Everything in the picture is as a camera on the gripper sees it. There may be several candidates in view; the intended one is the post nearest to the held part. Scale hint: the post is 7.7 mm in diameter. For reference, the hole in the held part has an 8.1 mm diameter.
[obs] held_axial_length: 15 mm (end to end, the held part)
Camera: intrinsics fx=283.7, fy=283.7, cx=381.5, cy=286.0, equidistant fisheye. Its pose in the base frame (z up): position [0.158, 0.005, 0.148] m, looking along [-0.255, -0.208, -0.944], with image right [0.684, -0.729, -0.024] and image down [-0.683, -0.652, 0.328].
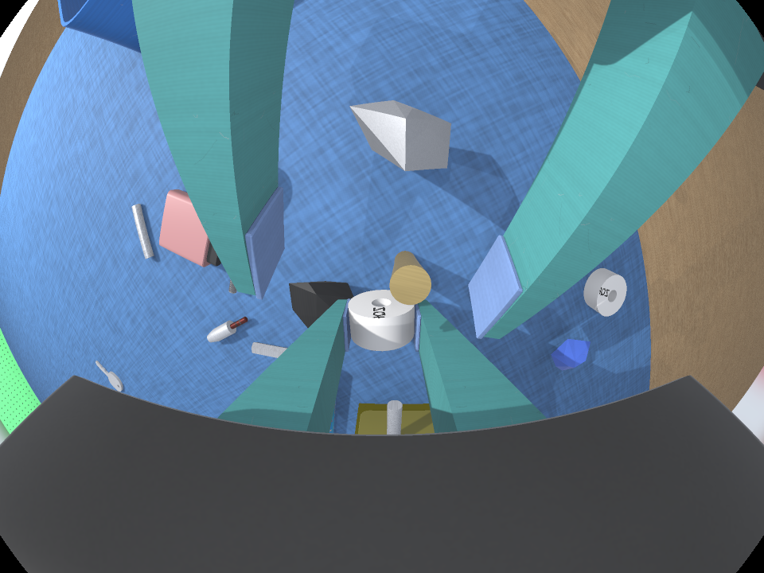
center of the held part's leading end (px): (382, 333)
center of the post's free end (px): (394, 405)
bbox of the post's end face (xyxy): [387, 400, 402, 410]
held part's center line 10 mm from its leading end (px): (381, 313)
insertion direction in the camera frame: [0.00, 0.94, 0.33]
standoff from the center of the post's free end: 42 mm
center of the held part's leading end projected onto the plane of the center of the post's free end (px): (382, 404)
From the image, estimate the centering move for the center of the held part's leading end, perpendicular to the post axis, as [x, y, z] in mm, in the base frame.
[4.4, -4.6, 0.2]
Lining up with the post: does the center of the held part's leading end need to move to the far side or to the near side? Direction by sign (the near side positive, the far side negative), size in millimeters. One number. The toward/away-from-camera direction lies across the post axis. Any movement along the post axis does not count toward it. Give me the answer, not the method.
0
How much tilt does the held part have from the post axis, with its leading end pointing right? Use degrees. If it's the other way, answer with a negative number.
2
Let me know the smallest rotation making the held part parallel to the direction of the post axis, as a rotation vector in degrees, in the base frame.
[-2, 2, -2]
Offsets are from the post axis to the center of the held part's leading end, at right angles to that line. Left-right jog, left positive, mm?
-6 mm
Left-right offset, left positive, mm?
6 mm
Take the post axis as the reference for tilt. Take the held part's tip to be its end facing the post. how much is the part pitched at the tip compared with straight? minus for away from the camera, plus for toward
-3°
